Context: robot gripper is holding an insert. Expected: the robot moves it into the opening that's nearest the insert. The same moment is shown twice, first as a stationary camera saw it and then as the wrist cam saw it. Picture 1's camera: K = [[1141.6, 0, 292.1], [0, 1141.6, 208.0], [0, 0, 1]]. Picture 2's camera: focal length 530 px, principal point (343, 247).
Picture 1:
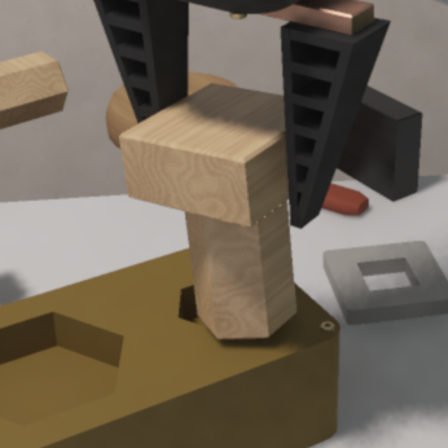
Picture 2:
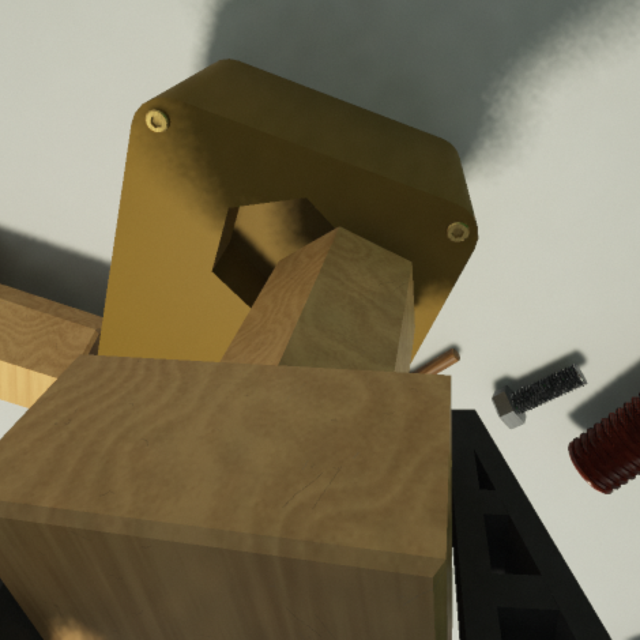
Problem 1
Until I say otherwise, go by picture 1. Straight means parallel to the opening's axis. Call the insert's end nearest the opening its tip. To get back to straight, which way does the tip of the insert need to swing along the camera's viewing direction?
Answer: Away from the camera
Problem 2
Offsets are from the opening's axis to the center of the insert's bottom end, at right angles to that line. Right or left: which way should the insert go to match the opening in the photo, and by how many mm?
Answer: Left, 8.3 mm
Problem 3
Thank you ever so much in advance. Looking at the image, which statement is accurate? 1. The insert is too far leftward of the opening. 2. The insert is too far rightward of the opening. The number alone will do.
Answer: 2
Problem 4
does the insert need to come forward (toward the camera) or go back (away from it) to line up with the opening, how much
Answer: back, 13.6 mm
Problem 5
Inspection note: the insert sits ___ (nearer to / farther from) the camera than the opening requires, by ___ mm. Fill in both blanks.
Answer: Nearer to, 13.6 mm
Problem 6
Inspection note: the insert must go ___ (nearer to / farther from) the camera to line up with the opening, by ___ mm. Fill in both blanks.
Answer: Farther from, 13.6 mm
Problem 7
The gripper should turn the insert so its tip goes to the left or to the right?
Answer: So the tip goes to the left.
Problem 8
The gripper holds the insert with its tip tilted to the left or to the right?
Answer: The tip is tilted to the right.
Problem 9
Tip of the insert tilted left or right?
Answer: Right
